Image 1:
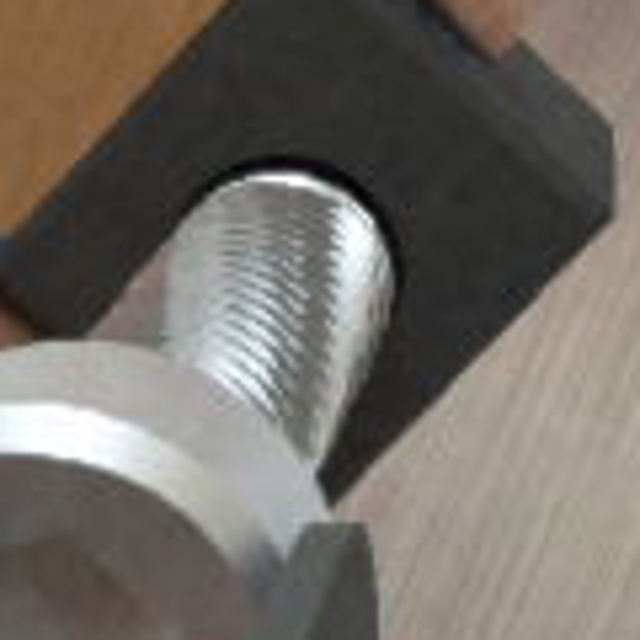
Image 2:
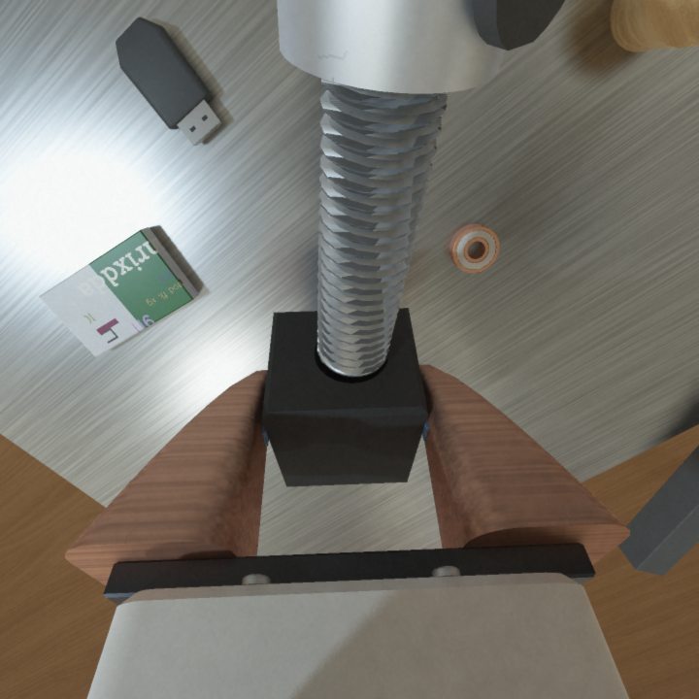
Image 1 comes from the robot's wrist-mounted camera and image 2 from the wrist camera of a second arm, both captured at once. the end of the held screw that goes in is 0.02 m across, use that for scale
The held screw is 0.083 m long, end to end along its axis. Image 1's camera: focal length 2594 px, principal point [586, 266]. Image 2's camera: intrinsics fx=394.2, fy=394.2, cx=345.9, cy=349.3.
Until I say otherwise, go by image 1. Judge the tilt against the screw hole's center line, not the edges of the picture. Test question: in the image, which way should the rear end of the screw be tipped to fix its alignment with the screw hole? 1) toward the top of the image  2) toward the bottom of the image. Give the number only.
1
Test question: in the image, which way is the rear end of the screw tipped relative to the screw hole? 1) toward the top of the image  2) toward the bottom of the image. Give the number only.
2
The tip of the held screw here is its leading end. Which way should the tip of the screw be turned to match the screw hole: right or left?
Left
